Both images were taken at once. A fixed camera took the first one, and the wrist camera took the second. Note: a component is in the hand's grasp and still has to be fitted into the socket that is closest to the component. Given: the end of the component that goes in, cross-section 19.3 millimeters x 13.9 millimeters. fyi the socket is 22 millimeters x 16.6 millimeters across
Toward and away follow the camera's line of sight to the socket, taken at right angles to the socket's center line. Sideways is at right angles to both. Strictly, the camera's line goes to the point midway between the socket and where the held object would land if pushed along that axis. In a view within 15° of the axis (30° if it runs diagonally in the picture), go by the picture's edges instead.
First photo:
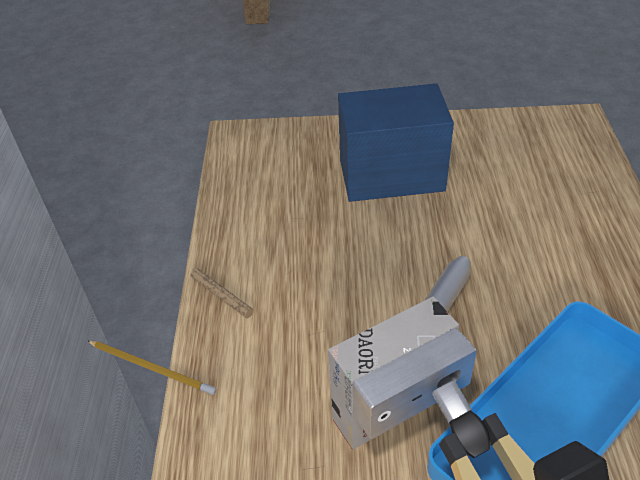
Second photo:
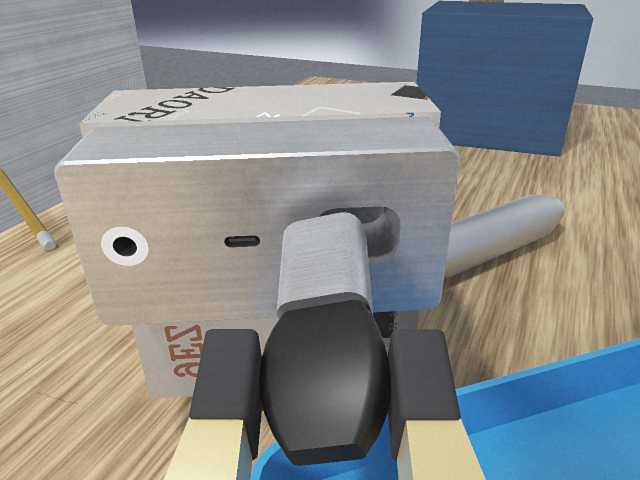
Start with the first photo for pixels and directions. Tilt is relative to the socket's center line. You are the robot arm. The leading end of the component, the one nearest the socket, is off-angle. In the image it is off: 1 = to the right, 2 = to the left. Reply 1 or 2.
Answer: 1
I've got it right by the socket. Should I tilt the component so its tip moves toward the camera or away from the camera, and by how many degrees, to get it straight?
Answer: Tip away from the camera, 11°
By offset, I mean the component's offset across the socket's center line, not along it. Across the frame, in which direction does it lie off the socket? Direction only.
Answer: left
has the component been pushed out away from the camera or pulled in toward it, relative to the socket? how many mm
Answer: pulled in toward the camera, 6 mm
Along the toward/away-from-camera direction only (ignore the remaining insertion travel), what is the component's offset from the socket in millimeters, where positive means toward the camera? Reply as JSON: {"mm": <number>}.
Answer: {"mm": 6}
